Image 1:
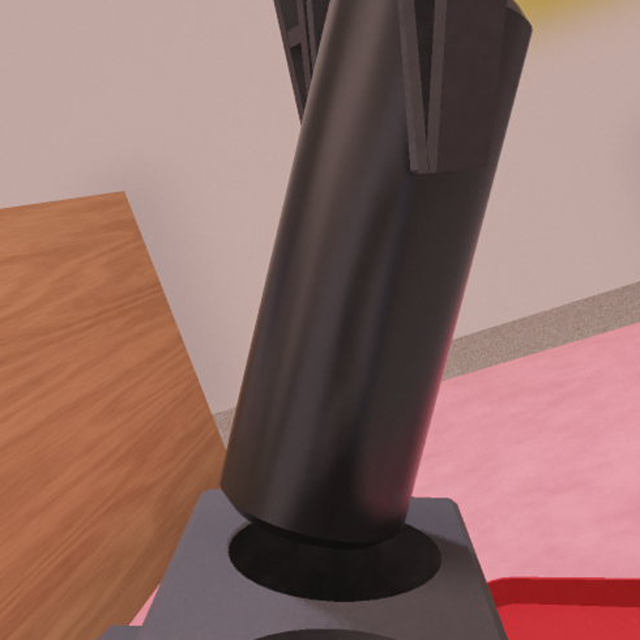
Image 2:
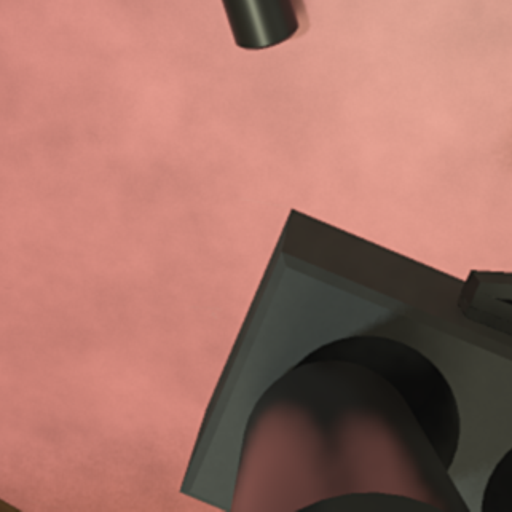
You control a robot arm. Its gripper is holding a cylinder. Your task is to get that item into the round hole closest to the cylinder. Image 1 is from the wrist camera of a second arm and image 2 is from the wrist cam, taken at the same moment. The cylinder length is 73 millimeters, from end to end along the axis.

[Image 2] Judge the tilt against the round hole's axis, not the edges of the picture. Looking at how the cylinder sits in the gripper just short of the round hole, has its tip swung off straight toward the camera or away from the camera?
Its tip has swung 11° away from the camera.
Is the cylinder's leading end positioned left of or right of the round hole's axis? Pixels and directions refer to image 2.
left
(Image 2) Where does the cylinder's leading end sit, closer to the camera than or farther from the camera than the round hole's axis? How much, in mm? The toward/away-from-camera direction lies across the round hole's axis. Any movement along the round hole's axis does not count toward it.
farther, 1.8 mm
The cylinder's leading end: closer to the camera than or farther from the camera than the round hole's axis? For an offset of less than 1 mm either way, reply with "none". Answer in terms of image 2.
farther
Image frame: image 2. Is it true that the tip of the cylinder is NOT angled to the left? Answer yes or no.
no
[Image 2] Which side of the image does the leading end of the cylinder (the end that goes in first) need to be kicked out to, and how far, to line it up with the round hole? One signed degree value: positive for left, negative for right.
-3°
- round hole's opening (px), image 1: [334, 549]
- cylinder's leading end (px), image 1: [308, 512]
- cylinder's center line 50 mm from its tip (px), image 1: [393, 165]
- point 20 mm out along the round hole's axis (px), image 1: [339, 407]
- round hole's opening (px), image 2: [365, 426]
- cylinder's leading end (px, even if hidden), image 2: [330, 448]
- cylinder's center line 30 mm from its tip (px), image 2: [341, 508]
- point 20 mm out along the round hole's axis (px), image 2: [369, 489]
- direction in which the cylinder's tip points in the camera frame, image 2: [-0.03, 0.09, 1.00]
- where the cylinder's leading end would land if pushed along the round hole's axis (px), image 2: [330, 438]
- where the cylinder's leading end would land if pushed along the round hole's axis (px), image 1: [308, 535]
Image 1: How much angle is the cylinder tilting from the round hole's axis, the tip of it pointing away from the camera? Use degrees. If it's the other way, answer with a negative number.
-1
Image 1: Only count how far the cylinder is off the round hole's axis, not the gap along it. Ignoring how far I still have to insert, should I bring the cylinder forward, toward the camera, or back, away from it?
I should bring it forward.
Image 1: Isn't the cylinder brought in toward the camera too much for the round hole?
No
